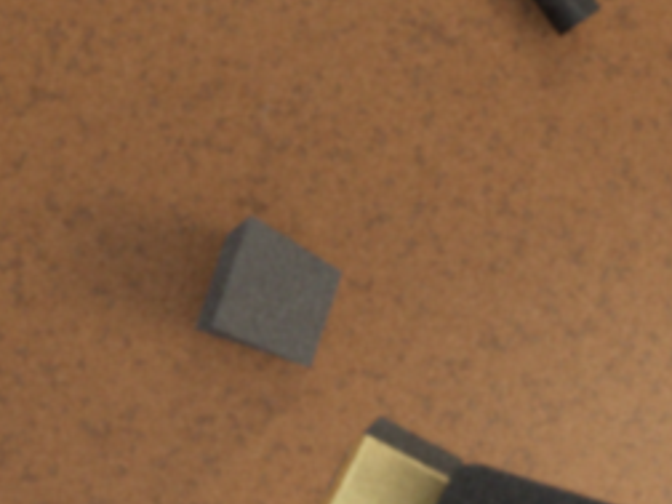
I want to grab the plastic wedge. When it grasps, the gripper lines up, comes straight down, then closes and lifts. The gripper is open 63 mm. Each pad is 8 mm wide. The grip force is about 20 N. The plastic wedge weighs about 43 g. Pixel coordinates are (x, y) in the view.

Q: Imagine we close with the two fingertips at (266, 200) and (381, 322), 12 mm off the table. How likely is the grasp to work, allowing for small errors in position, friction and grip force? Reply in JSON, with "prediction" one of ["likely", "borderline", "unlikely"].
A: {"prediction": "unlikely"}
